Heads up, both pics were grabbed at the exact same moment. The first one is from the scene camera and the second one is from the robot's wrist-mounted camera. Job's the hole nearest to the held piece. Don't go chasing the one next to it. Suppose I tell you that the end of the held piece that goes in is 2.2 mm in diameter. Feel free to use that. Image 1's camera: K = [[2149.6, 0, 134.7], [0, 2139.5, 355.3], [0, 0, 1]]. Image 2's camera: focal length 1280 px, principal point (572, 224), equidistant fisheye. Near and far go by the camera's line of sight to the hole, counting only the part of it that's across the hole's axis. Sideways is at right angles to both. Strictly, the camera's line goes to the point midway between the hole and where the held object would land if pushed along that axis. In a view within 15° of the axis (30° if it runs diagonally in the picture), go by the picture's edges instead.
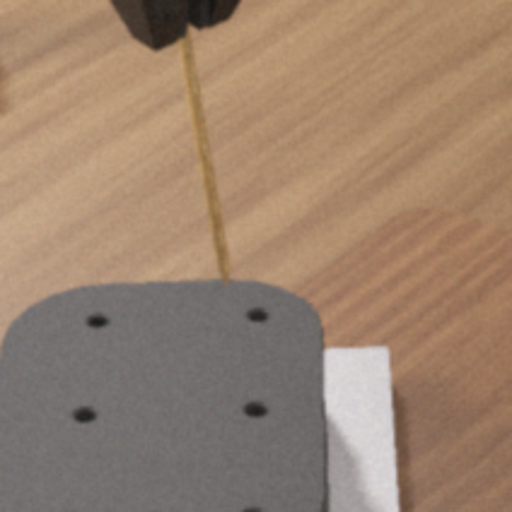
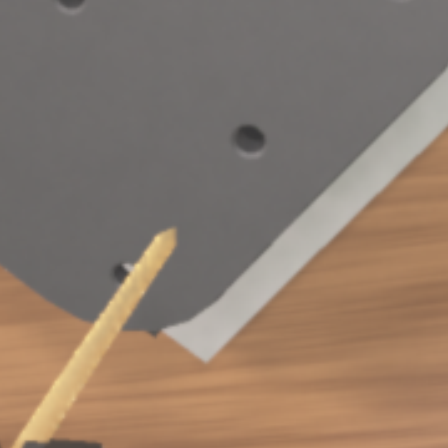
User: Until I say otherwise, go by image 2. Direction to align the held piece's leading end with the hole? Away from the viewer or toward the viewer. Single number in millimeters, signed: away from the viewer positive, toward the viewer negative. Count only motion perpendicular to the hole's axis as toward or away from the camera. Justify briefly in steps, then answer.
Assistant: Image 2: leading end at (174, 229), hole at (249, 141)
Image 1: leading end at (227, 285), hole at (256, 409)
Let g be the gap along the axis, d the offset away from image 2's camera, and s the offset to the right in image 2
s ≈ -3.4 mm
In image 2 it looks 12.1 mm out along the axis: 0.52 g + 0.86 d + 0.02 s = 12.1
In image 1 it looks 20.5 mm out along the axis: 0.81 g - 0.58 d + 0.11 s = 20.5
Solving: g = 25.1 mm, d = -1.0 mm
=> 1.0

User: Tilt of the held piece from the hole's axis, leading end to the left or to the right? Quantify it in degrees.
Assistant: 4° right

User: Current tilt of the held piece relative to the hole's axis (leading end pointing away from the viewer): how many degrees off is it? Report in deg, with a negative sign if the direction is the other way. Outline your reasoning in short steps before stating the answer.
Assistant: If it were straight, the held piece would be seen about 36° from end-on
It's seen about 29° from end-on
Its tail end leans 36 - 29 = 7° toward the viewer, so its leading end points away from the viewer
=> 7

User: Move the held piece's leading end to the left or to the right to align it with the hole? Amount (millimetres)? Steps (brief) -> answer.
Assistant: Leading end at (174, 229), hole at (249, 141)
Gap along the axis ≈ 25.1 mm
Pushed straight in, it lands at (227, 123)
Its miss has a component of 27.0 px to the left
Scale that way ≈ 7.89 px/mm
Offset = 27.0 / 7.89 = 3.4 mm
=> 3.4 mm right
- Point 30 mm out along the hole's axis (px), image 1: (247, 259)
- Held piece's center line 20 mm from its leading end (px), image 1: (207, 175)
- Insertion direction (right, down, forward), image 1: [0.08, 0.82, 0.56]
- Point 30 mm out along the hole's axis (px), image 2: (188, 274)
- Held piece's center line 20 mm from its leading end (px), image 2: (116, 313)
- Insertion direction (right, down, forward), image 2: [0.00, -0.52, 0.85]
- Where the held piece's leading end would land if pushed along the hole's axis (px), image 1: (235, 409)

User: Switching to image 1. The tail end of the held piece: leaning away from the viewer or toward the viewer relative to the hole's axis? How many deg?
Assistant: 6° away
